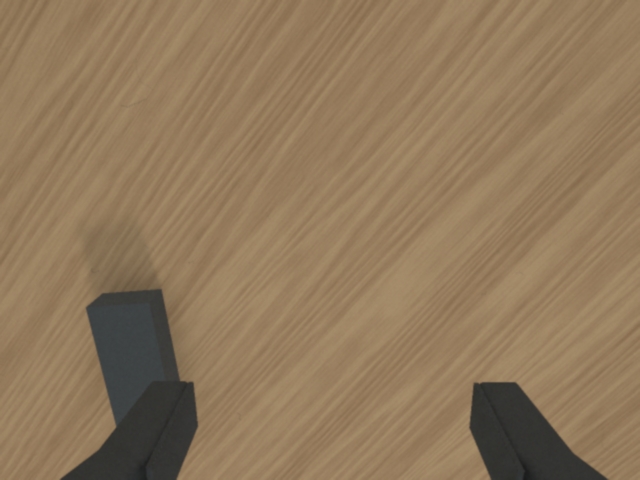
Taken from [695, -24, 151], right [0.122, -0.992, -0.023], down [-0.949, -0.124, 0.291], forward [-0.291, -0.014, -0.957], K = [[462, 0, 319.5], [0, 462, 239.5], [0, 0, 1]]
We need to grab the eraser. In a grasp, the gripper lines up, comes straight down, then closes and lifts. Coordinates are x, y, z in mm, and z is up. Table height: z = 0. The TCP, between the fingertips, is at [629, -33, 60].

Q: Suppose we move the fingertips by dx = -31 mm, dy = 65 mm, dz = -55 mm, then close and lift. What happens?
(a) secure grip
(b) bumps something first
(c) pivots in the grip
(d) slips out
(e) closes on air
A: a

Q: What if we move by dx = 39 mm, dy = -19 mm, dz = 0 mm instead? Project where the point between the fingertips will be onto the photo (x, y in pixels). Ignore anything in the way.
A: [449, 256]

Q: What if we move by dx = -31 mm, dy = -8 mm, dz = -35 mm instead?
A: [343, 419]

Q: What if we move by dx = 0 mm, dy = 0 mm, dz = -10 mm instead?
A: [332, 378]
